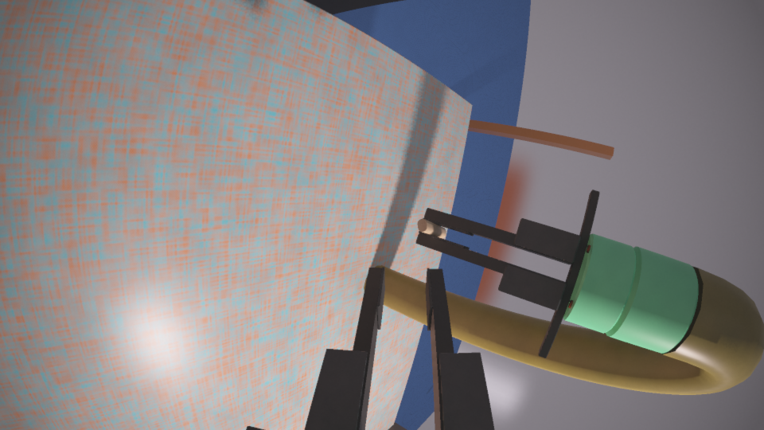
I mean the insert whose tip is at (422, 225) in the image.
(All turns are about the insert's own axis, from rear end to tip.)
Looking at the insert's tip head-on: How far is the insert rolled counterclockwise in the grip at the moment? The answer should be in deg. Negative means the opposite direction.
28

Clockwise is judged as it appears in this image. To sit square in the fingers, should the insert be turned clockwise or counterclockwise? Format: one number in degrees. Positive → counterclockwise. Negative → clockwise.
-28
